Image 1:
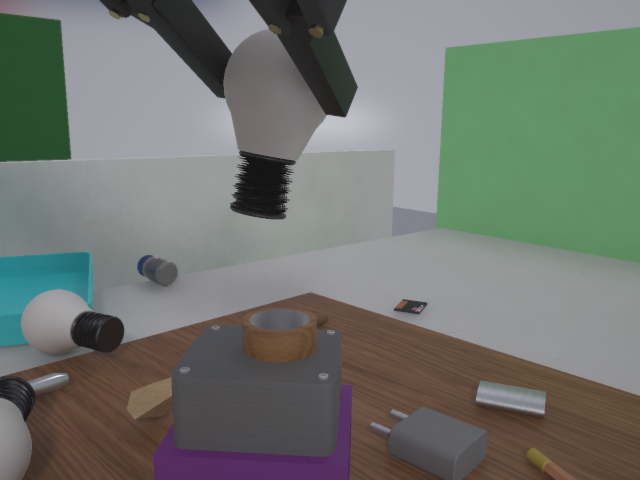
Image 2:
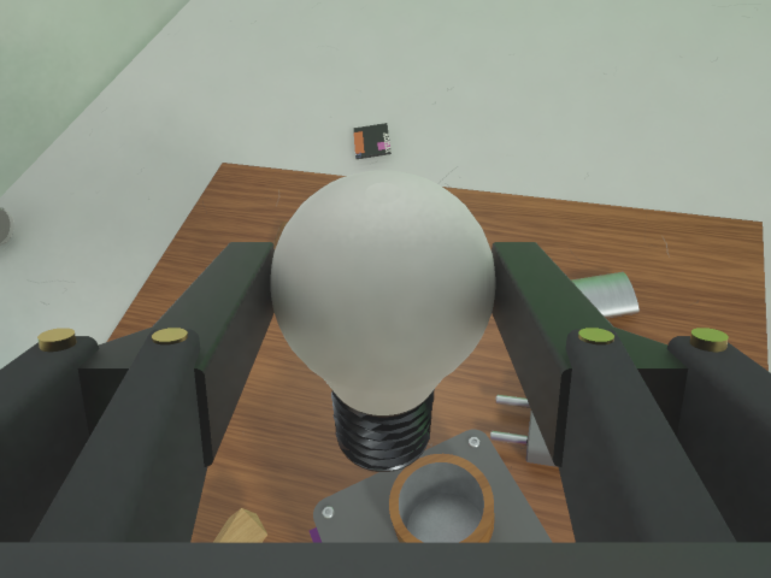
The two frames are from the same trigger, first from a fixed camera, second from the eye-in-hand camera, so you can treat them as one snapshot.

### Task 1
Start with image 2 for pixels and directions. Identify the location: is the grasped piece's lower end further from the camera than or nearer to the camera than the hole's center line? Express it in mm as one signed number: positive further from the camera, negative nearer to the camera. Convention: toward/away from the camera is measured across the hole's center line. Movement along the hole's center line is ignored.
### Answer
4

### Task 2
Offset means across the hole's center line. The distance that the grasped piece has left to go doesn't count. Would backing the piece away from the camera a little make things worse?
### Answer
Yes

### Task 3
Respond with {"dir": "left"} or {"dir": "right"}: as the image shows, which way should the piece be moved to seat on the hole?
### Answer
{"dir": "right"}

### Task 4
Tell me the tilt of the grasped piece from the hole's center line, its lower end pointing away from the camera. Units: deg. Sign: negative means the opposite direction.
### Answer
-5

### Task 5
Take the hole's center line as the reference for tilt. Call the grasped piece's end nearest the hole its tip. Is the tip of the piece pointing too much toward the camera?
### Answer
Yes

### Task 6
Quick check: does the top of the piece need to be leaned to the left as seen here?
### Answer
Yes.

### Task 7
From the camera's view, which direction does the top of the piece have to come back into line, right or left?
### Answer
Left
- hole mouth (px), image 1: [279, 319]
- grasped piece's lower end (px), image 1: [258, 213]
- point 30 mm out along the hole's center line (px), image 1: [279, 253]
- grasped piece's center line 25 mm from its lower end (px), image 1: [267, 157]
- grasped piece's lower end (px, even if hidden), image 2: [383, 432]
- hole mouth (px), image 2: [440, 502]
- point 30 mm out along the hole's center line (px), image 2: [434, 461]
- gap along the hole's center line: 46 mm
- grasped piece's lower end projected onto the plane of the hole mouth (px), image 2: [401, 498]
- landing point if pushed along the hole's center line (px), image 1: [259, 313]

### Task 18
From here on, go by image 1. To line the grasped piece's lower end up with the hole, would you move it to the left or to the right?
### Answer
right

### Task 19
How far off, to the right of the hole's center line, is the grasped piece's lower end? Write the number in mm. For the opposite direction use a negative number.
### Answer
-9

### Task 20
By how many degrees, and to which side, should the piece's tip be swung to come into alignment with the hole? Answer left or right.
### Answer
10 degrees, right
